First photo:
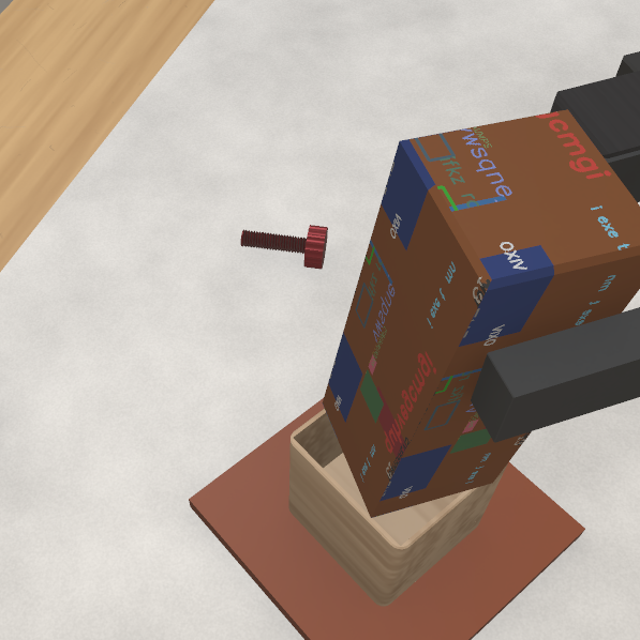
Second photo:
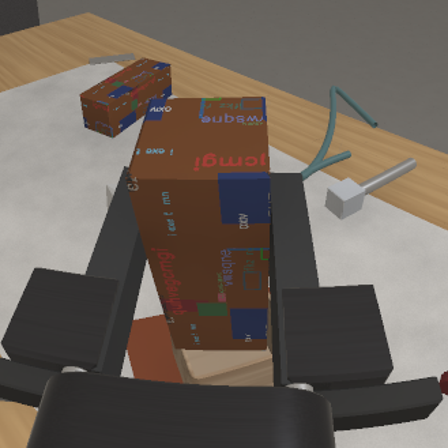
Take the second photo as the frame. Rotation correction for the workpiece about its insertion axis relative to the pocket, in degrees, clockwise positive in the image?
-21

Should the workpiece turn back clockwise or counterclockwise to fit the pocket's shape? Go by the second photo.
counterclockwise

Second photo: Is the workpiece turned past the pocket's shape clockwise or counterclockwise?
clockwise

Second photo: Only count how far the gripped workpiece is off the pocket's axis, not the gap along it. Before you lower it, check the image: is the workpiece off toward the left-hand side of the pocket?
Yes

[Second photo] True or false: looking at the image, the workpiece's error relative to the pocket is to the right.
False

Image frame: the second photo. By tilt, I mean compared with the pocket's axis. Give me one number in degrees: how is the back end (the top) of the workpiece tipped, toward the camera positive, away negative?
+5°

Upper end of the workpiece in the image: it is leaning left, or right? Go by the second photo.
left

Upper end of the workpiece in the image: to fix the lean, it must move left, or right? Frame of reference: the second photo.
right

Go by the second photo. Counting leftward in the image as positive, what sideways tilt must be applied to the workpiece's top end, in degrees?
-3°
